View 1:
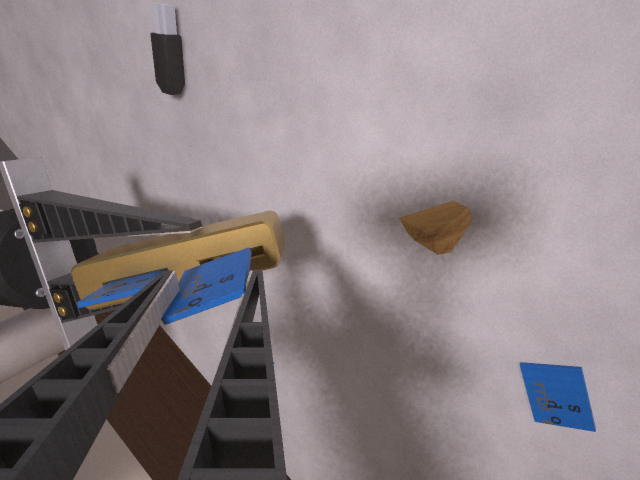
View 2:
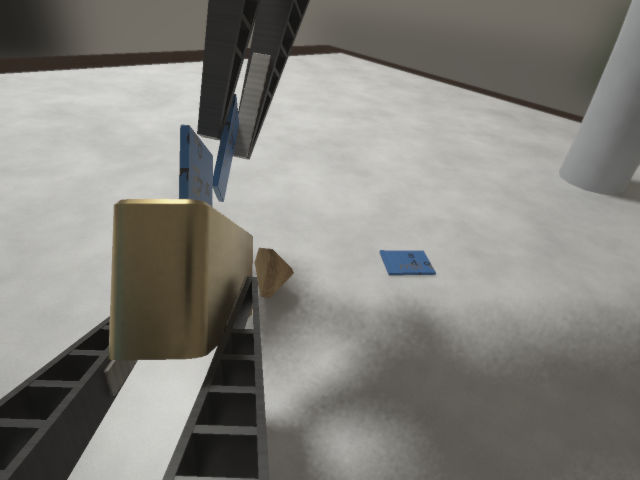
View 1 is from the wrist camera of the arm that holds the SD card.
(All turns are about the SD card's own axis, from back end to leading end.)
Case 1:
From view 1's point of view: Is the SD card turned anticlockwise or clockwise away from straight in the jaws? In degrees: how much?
18° anticlockwise

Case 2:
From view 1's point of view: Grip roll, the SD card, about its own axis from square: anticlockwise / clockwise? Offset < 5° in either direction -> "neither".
anticlockwise

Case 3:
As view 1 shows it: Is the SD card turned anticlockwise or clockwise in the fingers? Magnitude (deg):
18° anticlockwise

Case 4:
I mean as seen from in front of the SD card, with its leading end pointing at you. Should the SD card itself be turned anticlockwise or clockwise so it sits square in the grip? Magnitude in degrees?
18° anticlockwise
